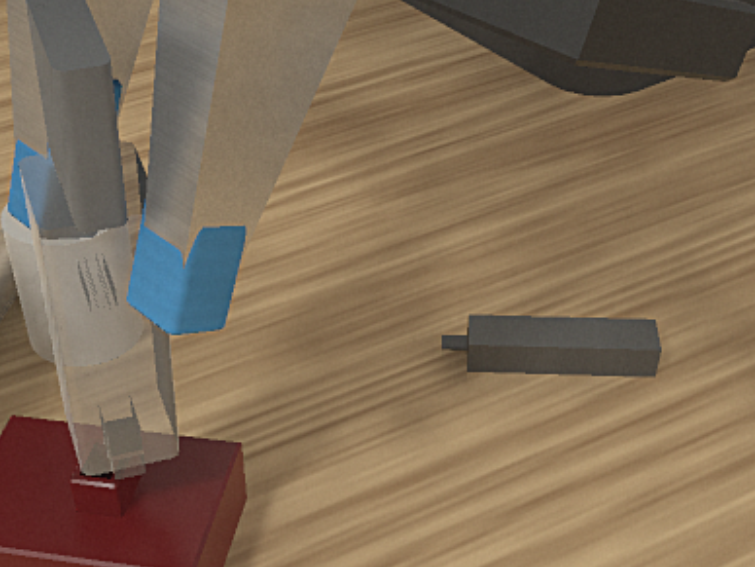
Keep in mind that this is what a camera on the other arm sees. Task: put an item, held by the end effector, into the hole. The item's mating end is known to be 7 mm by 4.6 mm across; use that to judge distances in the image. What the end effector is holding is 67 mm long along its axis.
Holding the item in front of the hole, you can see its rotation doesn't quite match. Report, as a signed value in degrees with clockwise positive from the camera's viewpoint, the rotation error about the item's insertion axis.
-30 degrees
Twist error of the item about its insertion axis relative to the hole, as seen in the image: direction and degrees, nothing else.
counterclockwise 30°
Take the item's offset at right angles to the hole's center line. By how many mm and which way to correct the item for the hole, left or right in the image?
3 mm left
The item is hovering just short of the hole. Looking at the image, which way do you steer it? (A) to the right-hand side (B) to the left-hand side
B
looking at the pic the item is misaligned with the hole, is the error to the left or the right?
to the right
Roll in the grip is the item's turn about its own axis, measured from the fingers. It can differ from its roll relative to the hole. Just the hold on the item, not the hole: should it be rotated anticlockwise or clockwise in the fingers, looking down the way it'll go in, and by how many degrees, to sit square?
Anticlockwise, 22°
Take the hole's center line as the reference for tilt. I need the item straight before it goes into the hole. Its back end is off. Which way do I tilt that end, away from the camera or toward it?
Away from the camera.
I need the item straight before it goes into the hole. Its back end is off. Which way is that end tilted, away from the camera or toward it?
Toward the camera.
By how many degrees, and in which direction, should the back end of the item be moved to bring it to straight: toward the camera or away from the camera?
5°, away from the camera
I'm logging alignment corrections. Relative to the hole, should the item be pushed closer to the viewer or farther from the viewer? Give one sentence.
It should be pushed farther from the viewer.
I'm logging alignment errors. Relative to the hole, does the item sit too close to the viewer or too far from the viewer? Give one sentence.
It sits too close to the viewer.
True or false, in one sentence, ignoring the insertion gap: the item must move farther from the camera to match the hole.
True, it must move farther from the camera.
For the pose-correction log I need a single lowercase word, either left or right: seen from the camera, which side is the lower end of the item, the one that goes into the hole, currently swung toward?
left
